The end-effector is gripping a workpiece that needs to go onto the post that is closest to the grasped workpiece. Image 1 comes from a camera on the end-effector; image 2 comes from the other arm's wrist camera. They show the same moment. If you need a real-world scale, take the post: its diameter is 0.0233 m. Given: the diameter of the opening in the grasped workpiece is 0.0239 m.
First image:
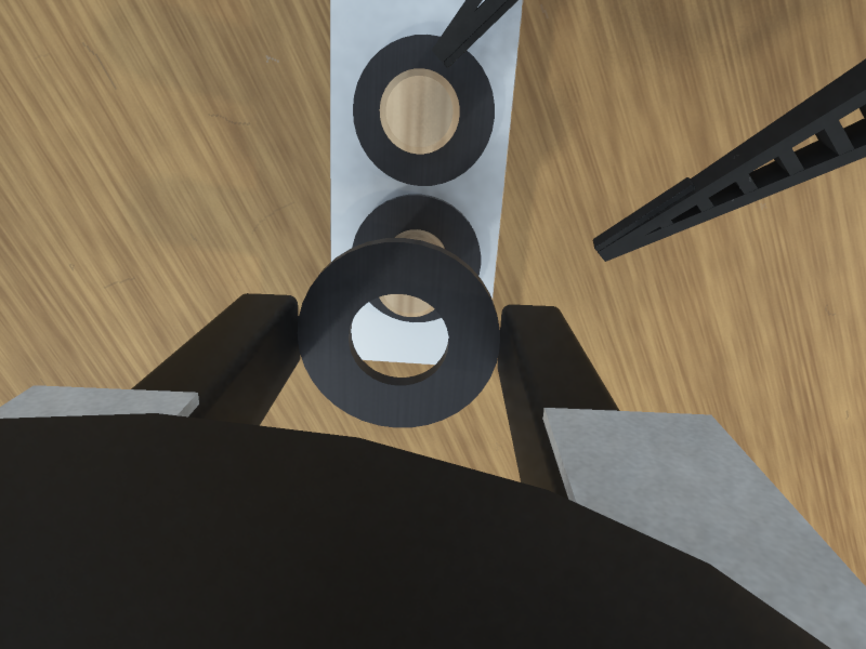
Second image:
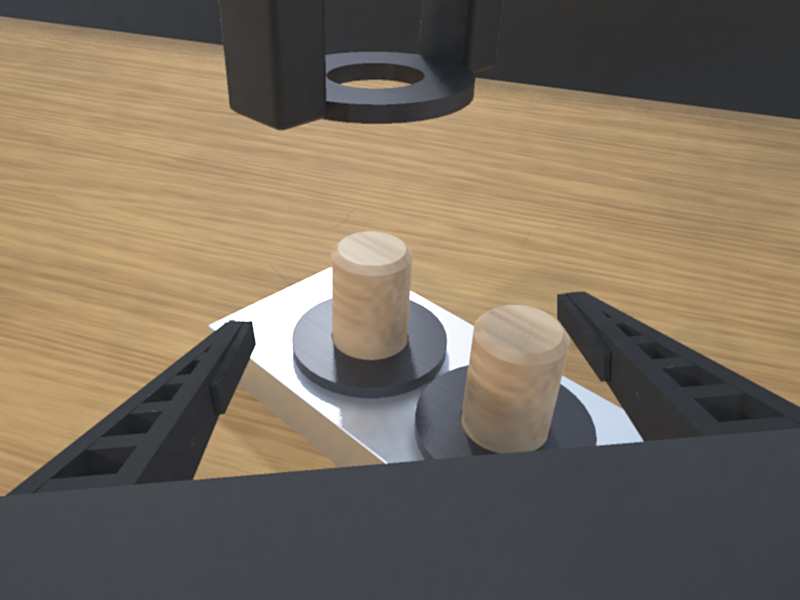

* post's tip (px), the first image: (410, 284)
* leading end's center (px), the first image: (399, 334)
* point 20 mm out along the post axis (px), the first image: (406, 303)
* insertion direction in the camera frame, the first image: [0.02, -0.34, 0.94]
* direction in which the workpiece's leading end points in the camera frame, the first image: [0.02, -0.38, 0.92]
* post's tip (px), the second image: (372, 247)
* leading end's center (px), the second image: (375, 92)
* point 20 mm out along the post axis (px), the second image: (373, 182)
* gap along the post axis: 43.9 mm
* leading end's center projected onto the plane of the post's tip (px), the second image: (372, 247)
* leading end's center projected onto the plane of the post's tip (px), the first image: (410, 284)

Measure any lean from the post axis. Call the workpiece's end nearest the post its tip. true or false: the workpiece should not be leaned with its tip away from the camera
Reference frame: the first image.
false

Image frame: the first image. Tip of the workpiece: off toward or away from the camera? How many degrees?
Toward, 2°

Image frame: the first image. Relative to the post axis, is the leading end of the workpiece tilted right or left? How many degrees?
1 degree left

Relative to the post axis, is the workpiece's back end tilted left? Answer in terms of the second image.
yes

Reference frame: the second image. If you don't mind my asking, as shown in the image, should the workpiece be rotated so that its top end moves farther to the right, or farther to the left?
Its top end should move 2° farther to the right.

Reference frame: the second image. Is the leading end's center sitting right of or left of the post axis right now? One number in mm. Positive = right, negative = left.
-0.1
